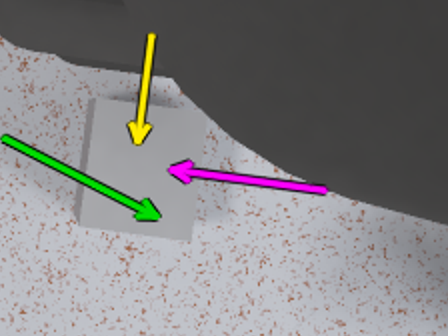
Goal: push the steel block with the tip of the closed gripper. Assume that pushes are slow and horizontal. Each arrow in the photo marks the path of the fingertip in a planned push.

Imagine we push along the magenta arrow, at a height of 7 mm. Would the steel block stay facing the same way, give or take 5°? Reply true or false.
true
